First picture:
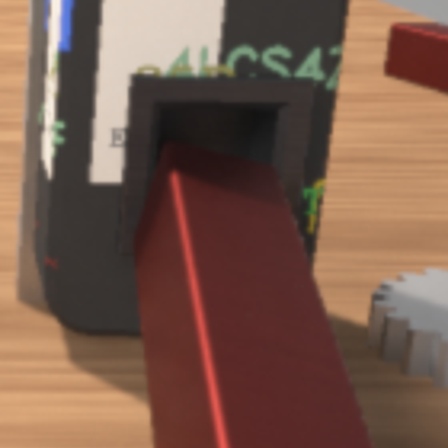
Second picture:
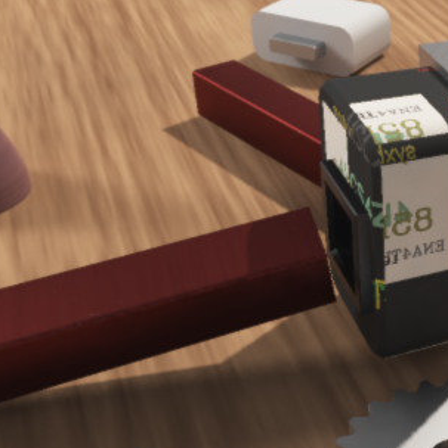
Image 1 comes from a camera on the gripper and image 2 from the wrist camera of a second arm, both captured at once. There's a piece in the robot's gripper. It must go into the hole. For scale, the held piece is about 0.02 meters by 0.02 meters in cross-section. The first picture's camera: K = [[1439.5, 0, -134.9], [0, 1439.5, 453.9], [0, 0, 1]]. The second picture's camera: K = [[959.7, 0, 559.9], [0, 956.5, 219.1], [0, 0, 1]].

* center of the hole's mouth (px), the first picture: [215, 169]
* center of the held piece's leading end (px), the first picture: [203, 207]
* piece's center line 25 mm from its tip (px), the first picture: [216, 266]
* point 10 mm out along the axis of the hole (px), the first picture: [225, 183]
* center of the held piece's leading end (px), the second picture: [322, 254]
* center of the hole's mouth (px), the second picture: [339, 237]
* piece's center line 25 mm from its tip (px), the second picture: [228, 280]
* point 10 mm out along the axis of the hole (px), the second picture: [302, 244]
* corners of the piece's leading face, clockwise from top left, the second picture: [308, 203], [326, 254], [337, 304], [319, 254]
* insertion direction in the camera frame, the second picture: [0.88, -0.19, 0.44]
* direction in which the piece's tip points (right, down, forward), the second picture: [0.91, -0.27, 0.30]
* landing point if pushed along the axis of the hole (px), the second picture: [338, 250]
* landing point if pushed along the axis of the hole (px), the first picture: [199, 201]
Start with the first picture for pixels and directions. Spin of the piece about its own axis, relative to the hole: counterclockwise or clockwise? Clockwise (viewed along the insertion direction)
clockwise
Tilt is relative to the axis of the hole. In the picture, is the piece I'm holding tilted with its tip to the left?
No
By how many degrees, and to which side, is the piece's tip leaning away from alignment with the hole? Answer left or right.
4 degrees, right
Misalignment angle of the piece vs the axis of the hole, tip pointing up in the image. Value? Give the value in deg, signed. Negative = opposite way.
8
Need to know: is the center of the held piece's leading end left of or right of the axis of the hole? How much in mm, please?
2.2 mm left
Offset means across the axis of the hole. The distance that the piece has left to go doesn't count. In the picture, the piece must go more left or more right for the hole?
More right
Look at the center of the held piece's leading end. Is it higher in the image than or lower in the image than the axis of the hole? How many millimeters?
5.6 mm lower
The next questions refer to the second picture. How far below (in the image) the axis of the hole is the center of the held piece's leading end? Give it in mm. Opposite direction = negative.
3.5
